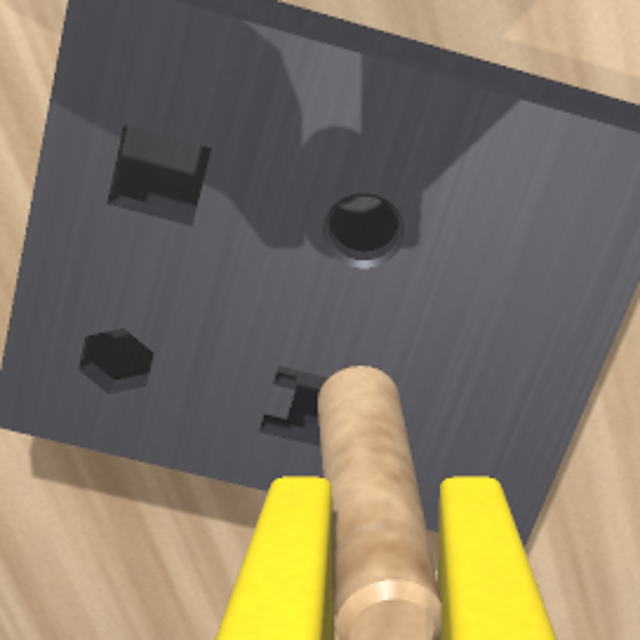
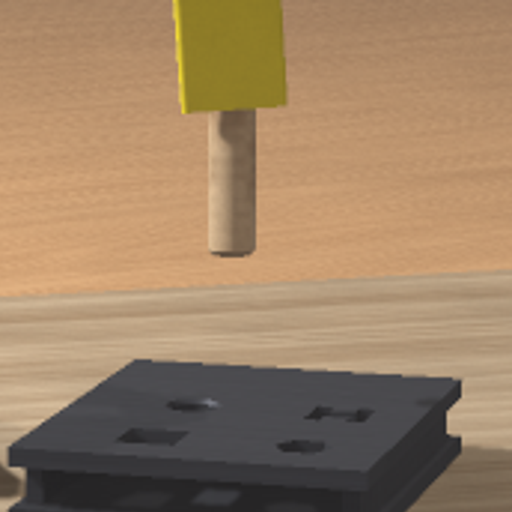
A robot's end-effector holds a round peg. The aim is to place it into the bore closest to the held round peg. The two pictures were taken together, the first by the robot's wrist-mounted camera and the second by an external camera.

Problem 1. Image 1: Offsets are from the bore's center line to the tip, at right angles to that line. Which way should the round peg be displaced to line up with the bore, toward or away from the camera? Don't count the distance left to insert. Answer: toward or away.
toward
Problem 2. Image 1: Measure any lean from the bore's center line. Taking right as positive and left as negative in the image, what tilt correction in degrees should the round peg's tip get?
6°
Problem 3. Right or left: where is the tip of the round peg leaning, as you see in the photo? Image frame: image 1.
left
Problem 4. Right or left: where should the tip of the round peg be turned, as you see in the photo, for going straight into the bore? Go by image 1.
right
